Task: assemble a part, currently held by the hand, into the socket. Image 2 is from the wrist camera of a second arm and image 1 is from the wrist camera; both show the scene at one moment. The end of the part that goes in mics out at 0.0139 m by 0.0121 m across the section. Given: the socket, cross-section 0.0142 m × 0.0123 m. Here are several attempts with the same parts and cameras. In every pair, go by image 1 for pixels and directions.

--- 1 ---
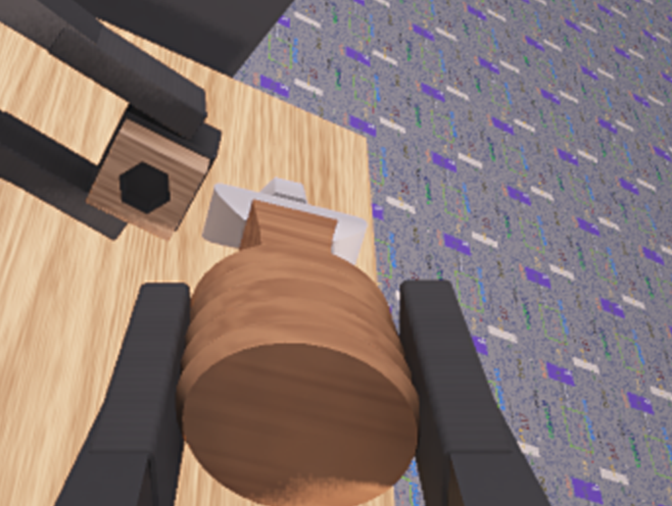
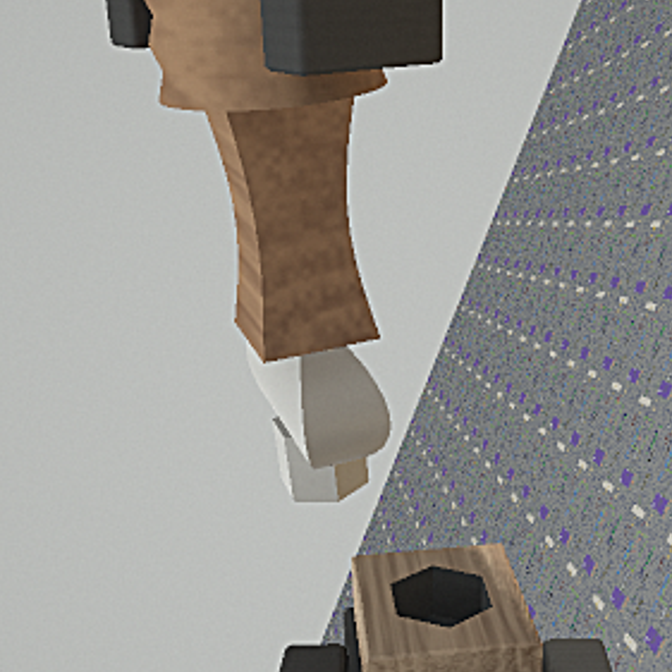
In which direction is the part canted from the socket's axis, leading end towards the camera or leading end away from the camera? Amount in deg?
away, 4°
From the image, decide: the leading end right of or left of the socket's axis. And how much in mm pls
right, 33.6 mm
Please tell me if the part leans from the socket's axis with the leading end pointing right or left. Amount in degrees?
left, 1°

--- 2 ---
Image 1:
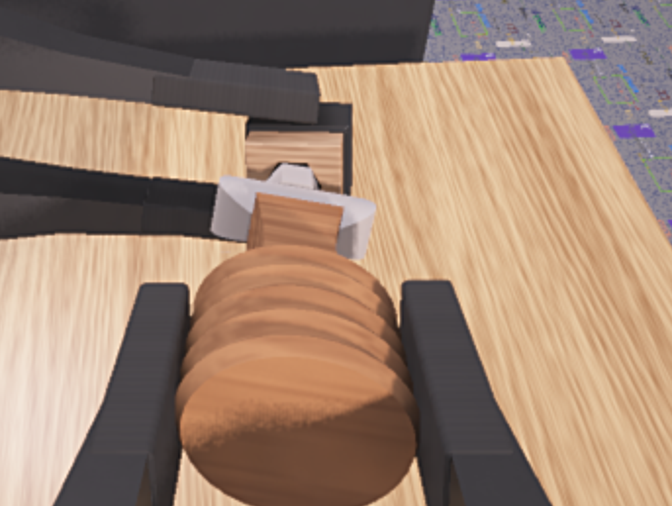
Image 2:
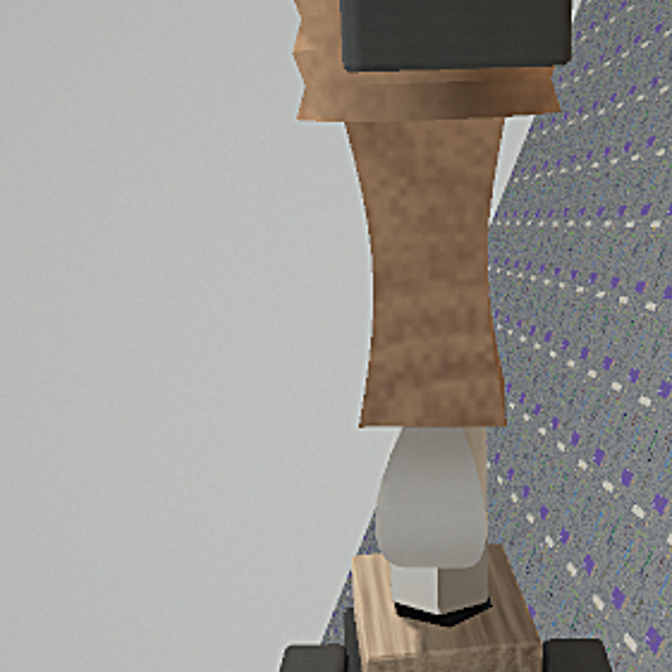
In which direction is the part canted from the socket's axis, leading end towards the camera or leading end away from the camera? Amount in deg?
away, 2°
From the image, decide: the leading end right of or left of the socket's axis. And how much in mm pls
left, 0.1 mm
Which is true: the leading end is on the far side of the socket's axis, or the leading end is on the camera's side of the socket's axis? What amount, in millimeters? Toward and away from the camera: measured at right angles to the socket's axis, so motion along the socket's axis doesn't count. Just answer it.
far side, 0.1 mm
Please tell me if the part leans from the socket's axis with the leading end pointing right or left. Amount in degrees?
left, 6°
